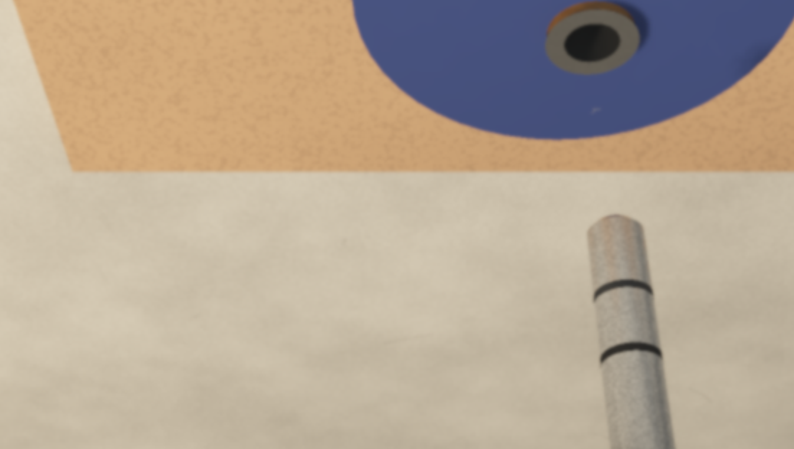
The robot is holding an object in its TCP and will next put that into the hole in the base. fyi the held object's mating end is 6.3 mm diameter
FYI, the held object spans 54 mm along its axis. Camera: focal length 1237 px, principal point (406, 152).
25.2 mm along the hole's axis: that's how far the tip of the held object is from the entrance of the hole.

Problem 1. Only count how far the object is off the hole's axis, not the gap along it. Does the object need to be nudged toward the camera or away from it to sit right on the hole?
Toward it

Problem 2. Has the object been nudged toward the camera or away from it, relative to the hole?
Away from it
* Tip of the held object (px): (614, 226)
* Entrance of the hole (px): (592, 42)
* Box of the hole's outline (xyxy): [564, 23, 620, 61]
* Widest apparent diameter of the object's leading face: 40 px
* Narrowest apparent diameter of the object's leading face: 22 px
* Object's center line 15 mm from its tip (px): (629, 344)
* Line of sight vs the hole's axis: 47°
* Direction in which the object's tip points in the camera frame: [0.00, -0.78, 0.62]
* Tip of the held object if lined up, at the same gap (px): (613, 210)
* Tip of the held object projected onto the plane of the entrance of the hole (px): (593, 59)
